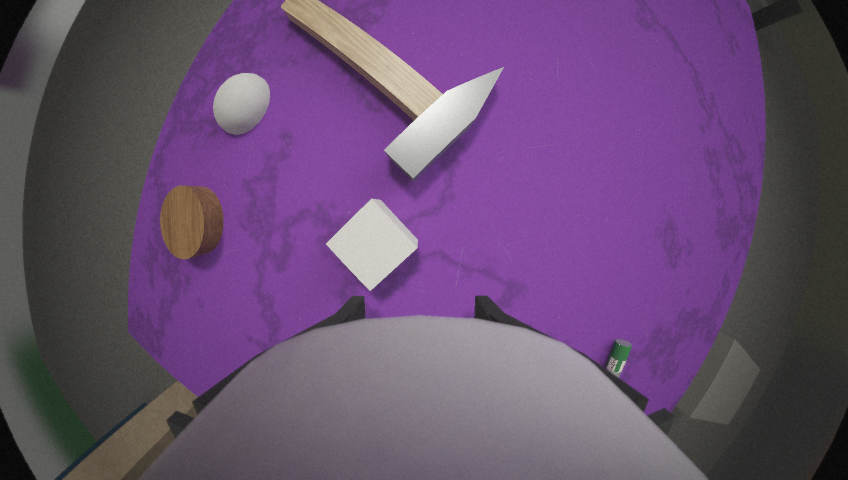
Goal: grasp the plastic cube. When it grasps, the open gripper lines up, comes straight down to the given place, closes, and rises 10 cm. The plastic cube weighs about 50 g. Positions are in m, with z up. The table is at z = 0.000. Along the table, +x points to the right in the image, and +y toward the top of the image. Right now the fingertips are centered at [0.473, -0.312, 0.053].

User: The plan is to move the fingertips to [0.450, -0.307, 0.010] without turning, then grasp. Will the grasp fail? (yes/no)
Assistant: yes
